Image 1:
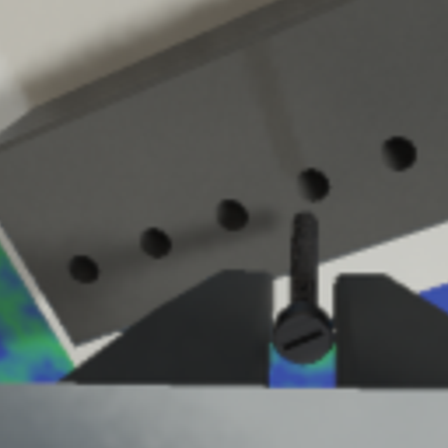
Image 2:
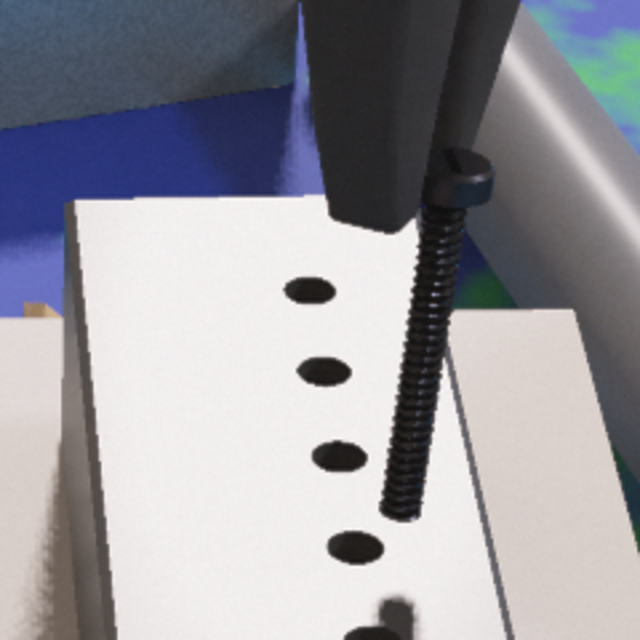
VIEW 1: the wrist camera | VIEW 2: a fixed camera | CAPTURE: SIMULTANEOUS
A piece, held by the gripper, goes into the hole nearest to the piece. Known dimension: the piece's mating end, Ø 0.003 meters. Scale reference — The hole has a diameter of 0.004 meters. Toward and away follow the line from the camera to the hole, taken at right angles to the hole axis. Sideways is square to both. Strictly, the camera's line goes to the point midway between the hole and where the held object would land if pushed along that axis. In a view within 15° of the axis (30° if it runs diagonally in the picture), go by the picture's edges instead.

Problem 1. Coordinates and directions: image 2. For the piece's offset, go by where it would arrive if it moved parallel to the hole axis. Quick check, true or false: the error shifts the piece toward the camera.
True

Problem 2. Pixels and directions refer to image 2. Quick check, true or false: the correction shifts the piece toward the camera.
False

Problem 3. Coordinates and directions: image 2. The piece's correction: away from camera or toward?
Away from the camera.

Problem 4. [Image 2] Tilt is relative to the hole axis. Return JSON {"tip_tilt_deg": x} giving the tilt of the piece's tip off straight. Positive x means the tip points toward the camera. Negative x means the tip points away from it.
{"tip_tilt_deg": 10.0}

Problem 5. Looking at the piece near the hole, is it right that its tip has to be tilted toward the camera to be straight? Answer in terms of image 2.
No

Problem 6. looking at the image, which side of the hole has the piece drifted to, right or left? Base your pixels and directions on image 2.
right

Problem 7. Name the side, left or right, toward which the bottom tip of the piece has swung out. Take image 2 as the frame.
left
